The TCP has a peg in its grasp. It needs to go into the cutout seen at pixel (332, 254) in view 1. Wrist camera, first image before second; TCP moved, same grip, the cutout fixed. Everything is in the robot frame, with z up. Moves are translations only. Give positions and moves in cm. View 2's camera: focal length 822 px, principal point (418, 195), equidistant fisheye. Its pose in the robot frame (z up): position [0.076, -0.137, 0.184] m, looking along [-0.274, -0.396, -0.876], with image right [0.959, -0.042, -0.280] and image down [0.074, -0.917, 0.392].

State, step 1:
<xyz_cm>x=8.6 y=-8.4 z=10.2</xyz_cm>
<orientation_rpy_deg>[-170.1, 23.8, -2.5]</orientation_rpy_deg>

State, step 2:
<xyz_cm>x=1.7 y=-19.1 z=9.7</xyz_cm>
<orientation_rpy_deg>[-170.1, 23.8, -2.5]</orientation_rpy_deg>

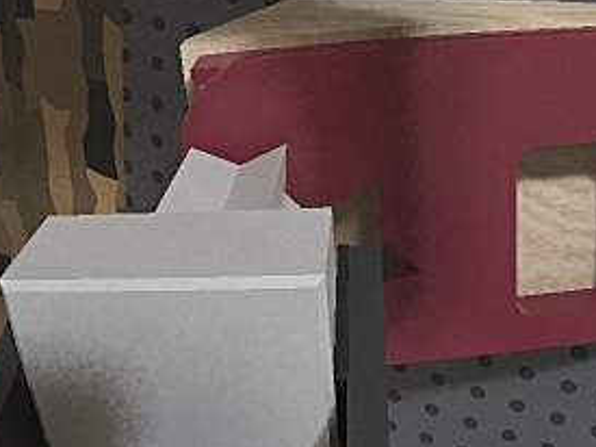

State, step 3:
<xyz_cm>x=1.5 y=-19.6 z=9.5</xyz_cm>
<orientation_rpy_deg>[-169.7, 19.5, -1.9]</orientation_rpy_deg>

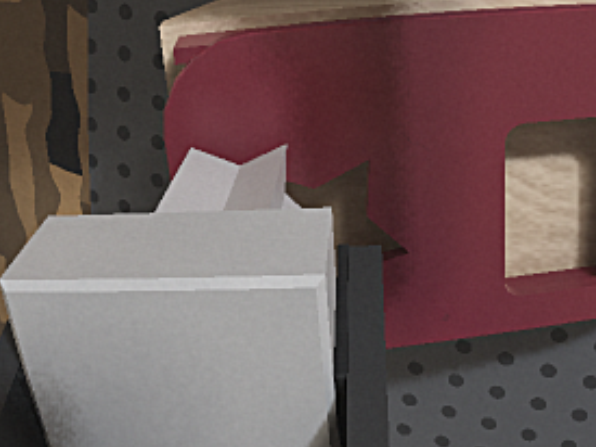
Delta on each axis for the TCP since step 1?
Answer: x=-7.1 y=-11.2 z=-0.7
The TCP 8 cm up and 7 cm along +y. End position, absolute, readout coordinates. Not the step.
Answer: x=1.5 y=-12.6 z=17.5
